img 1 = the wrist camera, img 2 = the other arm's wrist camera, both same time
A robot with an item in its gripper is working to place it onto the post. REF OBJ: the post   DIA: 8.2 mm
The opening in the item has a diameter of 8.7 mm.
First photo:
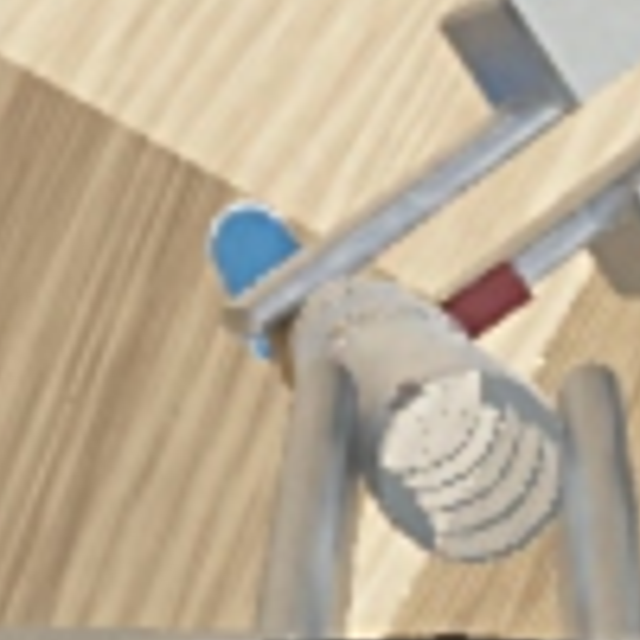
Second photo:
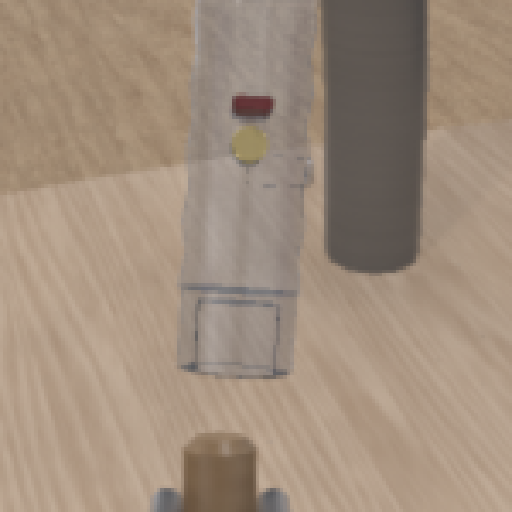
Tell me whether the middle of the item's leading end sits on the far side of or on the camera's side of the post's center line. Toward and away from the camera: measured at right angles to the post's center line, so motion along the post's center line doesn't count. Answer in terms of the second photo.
Camera's side
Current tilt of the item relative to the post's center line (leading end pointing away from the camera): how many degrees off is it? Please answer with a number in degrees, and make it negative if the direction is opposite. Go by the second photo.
0
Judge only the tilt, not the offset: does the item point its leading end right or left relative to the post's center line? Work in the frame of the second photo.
Left
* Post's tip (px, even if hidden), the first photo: (325, 367)
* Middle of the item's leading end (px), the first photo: (358, 343)
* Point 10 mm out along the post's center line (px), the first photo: (335, 383)
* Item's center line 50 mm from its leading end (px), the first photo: (417, 406)
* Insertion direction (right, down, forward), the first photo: [-0.18, -0.13, 0.98]
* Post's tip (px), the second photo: (220, 436)
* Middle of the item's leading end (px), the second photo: (234, 370)
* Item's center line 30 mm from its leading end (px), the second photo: (251, 86)
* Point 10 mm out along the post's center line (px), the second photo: (220, 346)
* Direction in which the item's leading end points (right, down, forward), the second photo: [-0.06, 0.99, 0.16]
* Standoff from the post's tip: 7.8 mm
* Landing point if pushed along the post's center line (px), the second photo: (233, 443)
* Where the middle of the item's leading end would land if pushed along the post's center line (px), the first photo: (349, 331)
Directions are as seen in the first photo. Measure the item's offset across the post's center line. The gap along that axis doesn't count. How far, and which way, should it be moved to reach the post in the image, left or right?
2.3 mm left
